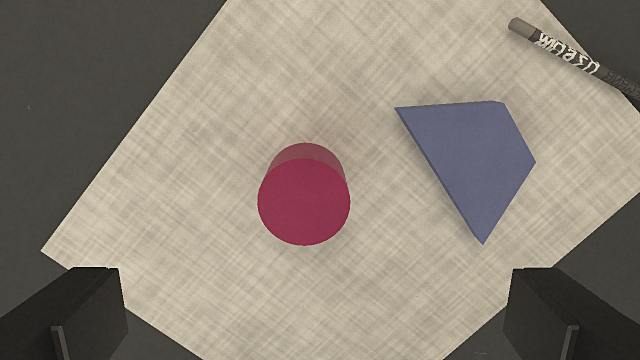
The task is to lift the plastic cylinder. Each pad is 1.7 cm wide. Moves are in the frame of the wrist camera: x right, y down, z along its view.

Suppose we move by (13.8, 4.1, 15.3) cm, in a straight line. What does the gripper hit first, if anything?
Nothing

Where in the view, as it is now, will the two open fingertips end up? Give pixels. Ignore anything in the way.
(472, 288) and (609, 288)
